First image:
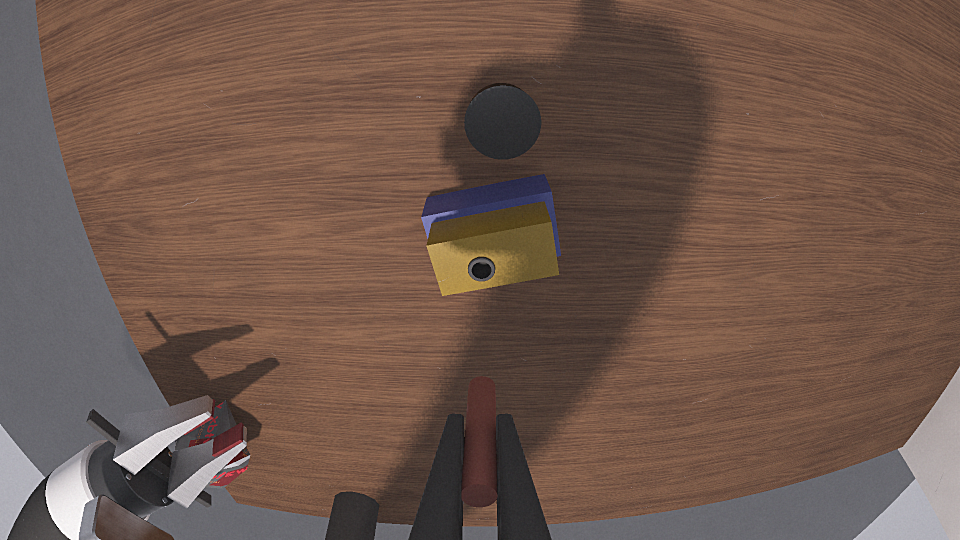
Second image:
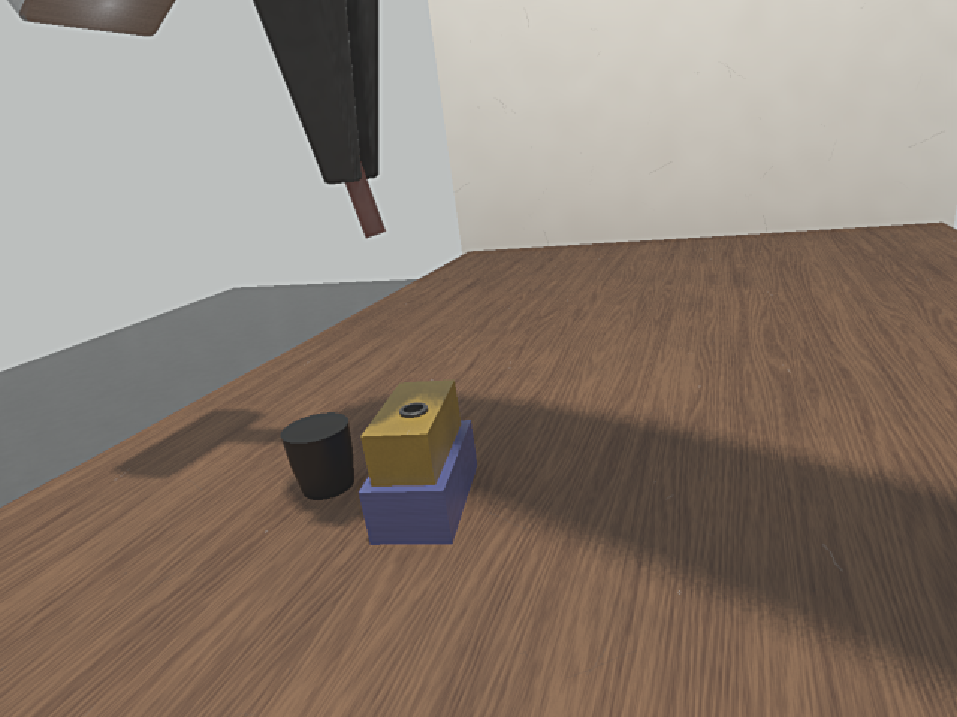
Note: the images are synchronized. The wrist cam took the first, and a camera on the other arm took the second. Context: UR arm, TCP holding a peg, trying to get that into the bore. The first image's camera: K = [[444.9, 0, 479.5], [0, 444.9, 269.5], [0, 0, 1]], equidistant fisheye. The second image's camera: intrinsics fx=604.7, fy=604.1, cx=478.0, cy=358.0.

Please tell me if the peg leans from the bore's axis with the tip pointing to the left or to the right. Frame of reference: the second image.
right

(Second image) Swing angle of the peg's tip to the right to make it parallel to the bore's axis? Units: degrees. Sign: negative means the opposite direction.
-10

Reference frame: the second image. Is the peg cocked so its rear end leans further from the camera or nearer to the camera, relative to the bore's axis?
further

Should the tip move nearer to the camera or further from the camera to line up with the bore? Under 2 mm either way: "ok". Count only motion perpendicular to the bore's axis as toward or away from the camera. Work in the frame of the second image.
ok

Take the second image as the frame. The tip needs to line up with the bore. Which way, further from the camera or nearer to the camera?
nearer

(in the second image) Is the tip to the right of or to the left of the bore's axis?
left

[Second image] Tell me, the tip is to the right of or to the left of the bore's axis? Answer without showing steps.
left
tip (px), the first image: (481, 387)
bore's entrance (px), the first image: (481, 270)
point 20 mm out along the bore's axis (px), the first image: (481, 294)
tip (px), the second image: (376, 234)
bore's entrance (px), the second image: (413, 408)
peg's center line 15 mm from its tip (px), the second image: (362, 199)
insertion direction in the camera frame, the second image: [0.13, 0.93, 0.33]
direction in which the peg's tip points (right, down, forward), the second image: [0.31, 0.91, 0.27]
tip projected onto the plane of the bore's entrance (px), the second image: (407, 408)
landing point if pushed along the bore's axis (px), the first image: (481, 265)
